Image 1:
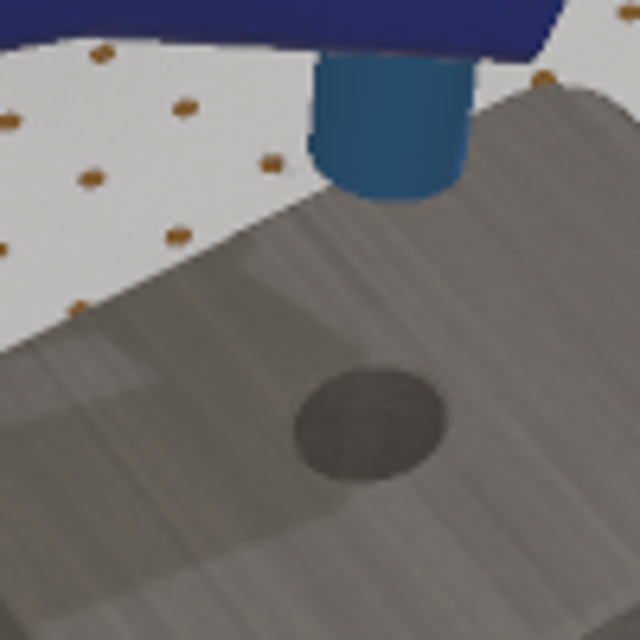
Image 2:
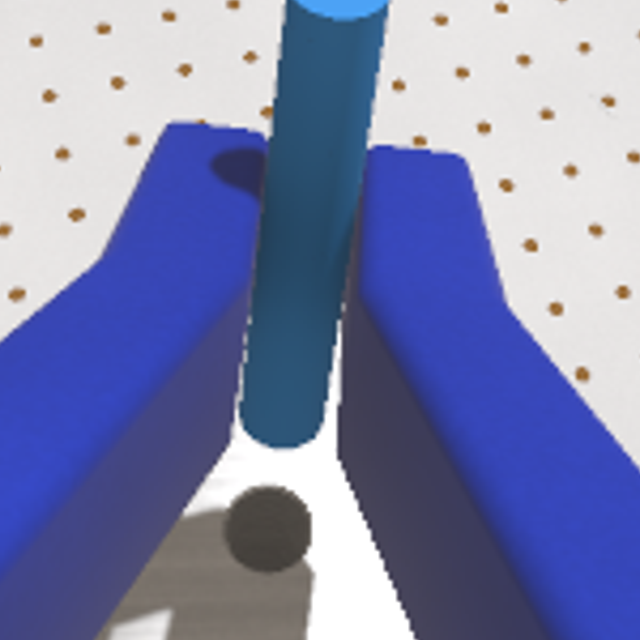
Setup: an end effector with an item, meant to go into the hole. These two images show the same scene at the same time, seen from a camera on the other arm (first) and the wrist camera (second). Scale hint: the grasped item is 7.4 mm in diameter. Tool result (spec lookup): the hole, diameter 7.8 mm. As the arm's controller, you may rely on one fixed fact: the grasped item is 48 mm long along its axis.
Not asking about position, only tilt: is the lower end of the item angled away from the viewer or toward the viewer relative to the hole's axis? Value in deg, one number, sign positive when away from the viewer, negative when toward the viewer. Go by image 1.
-3.5

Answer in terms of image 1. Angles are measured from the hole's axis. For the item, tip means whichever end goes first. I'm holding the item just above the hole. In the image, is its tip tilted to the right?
No

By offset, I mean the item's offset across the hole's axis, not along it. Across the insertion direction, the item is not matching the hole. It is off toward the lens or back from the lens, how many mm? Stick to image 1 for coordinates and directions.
Back from the lens, 1 mm.

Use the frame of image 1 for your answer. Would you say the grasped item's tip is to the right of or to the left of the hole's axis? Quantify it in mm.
Right, 3 mm

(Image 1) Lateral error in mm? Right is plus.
3 mm
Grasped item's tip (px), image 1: [387, 151]
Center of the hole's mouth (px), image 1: [368, 418]
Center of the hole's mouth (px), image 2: [268, 528]
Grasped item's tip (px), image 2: [281, 413]
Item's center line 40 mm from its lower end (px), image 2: [328, 69]
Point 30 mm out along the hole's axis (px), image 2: [289, 383]
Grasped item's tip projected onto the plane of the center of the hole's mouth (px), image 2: [270, 493]
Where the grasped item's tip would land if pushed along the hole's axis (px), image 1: [428, 392]

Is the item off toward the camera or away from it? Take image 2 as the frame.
away
